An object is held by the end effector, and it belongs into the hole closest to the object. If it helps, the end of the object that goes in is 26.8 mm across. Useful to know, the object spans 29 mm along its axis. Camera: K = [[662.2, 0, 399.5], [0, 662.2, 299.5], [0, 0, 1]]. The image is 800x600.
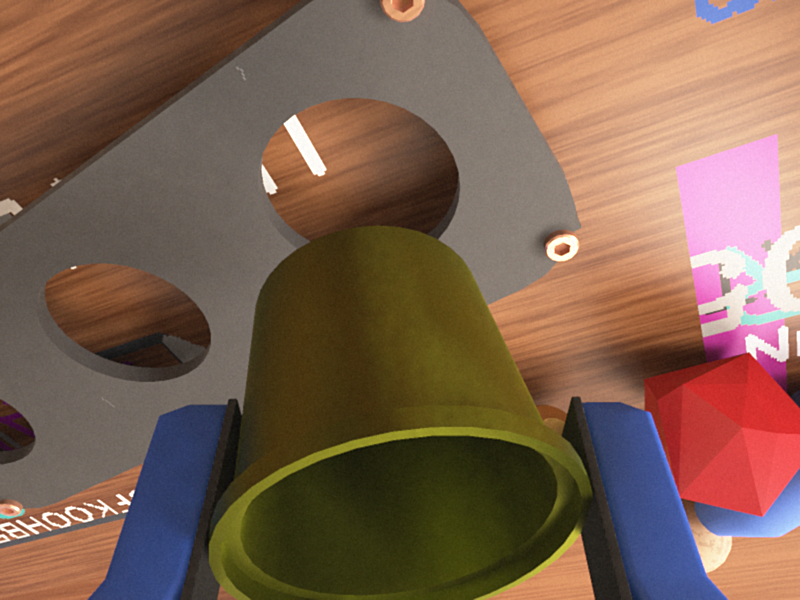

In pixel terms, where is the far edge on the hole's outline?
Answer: [355, 268]

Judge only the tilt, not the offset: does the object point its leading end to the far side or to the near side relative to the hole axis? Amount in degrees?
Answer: far side, 1°

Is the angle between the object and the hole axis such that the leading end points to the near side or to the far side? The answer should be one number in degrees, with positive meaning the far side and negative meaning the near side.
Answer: 1

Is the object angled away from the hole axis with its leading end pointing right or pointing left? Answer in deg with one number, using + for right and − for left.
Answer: -8

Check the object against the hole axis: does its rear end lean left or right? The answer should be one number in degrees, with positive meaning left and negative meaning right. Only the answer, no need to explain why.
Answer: -8

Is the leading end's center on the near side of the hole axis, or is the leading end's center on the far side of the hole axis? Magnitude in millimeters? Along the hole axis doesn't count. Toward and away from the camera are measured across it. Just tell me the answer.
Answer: far side, 0.6 mm

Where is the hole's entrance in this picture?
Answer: [359, 192]

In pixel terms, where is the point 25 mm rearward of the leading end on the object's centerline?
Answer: [399, 502]

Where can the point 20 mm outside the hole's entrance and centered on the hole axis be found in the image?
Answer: [352, 282]

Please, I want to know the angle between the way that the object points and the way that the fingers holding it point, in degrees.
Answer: 9°

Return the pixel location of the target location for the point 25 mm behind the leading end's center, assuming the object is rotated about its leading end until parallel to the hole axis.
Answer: [359, 505]

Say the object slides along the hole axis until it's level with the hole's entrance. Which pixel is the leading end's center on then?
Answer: [374, 196]

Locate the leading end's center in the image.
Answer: [368, 316]
